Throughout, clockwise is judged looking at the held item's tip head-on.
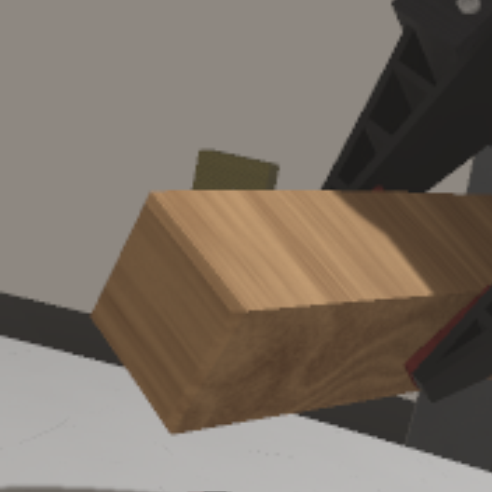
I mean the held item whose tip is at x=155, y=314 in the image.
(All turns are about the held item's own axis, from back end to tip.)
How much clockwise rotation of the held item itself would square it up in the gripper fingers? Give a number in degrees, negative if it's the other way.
-6.6
